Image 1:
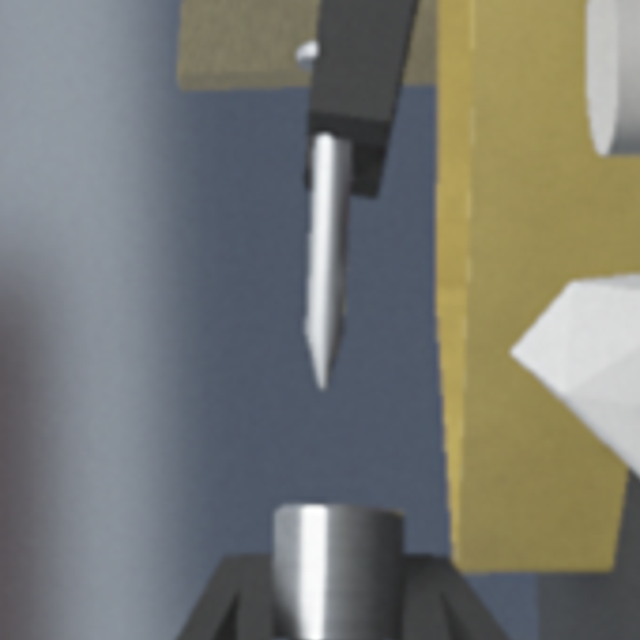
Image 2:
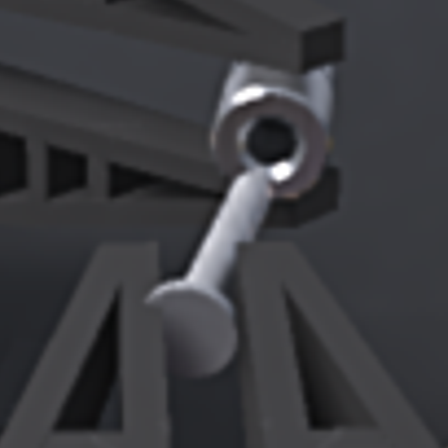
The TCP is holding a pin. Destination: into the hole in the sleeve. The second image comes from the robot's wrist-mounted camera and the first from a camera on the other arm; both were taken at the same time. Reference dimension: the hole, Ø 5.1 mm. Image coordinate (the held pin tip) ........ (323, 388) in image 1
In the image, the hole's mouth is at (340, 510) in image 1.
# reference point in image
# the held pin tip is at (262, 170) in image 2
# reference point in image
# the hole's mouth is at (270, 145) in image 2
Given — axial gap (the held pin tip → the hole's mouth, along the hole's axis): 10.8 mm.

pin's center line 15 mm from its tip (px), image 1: (330, 222)
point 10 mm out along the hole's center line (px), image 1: (343, 397)
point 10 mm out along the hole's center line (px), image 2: (263, 185)
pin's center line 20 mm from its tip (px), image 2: (217, 268)
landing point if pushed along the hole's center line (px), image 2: (271, 128)
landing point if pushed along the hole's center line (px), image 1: (320, 509)

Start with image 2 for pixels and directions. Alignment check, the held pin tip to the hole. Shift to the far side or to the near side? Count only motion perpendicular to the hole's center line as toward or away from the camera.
far side

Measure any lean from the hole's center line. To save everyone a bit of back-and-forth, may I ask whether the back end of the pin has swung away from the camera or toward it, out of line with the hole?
Away

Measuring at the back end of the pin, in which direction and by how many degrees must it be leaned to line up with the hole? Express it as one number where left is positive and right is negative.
-6°

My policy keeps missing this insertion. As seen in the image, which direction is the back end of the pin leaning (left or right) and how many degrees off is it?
Left, 6 degrees
